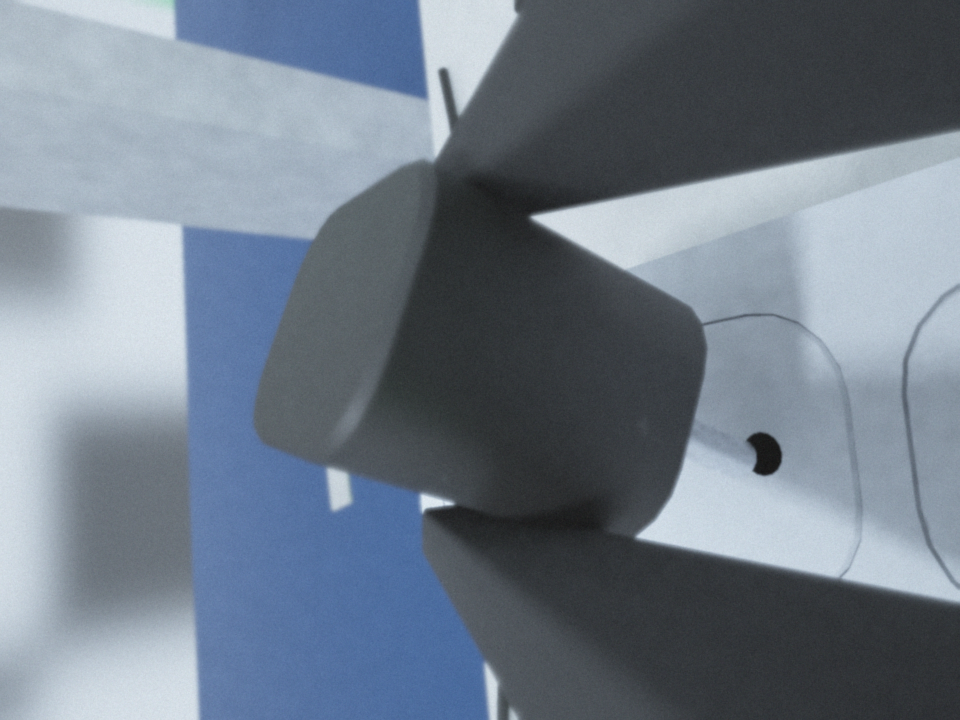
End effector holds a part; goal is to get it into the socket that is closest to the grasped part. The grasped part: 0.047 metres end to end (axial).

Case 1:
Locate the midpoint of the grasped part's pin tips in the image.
[677, 452]
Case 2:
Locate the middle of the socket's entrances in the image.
[694, 455]
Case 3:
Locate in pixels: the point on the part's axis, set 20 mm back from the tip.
[553, 402]
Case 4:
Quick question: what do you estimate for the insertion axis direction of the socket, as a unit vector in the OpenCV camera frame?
[0.84, 0.00, 0.54]
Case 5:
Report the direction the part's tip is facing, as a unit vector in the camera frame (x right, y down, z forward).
[0.82, 0.33, 0.47]
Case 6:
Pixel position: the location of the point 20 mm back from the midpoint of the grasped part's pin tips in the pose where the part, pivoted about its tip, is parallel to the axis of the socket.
[551, 464]
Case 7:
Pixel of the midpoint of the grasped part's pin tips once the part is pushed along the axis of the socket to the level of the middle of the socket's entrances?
[689, 450]
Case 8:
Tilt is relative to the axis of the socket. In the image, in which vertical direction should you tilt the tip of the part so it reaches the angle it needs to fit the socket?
Up
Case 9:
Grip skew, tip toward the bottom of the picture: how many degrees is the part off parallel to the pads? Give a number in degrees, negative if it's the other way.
19
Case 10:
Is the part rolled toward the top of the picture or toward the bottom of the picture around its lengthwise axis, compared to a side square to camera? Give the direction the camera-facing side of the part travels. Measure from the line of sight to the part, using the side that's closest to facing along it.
Up
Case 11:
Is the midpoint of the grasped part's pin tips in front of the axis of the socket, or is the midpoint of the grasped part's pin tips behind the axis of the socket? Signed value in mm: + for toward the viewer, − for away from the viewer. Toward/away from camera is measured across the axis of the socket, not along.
-1
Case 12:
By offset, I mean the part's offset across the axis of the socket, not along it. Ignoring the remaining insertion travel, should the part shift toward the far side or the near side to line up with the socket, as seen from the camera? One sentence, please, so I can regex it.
It should shift toward the near side.
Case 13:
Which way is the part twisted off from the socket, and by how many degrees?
Clockwise, 7°
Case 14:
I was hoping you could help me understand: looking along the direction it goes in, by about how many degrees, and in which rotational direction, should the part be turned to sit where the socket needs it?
7° counterclockwise
